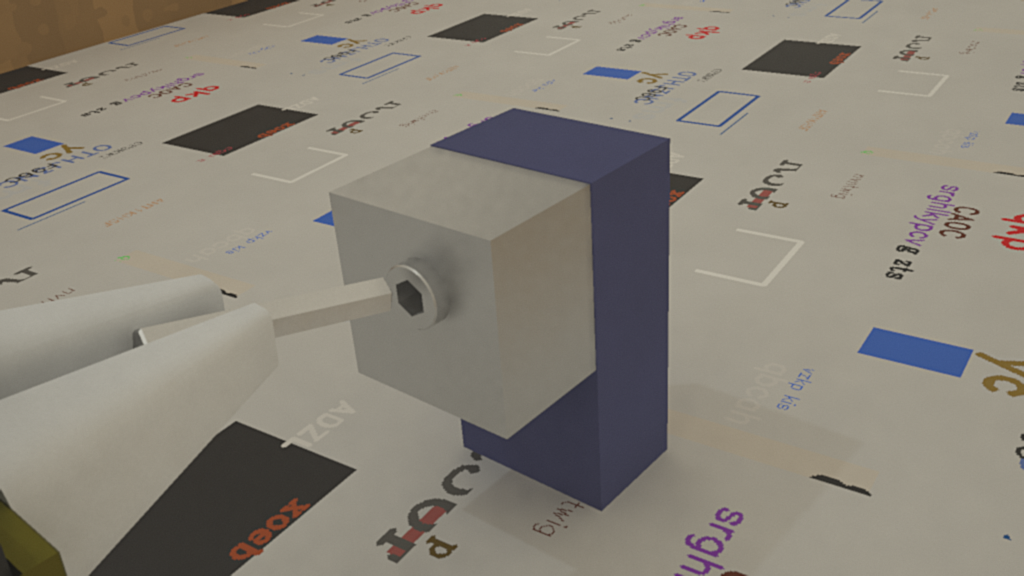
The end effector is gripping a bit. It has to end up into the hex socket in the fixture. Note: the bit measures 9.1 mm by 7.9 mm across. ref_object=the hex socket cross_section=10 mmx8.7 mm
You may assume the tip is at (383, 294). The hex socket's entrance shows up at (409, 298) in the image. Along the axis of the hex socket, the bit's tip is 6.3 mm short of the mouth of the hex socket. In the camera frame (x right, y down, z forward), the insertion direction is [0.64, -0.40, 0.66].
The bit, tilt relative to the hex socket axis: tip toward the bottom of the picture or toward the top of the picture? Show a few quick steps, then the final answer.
Tip at (383, 294)
20 mm back along its center line: (307, 311)
If it were straight, that would be at (318, 331)
The difference has a component of 22.7 px toward the top of the picture
At about 4.57 px/mm, that's 22.7 / 4.57 = 5.0 mm
Its back end leans asin(5.0 / 20) = 14° that way, so its tip points toward the bottom of the picture
Final answer: Down
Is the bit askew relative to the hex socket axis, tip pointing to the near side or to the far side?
Near side
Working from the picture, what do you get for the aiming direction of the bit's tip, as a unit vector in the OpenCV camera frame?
[0.77, -0.19, 0.62]
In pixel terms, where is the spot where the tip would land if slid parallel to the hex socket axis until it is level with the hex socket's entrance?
(403, 283)
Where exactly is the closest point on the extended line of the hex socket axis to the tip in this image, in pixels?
(390, 309)
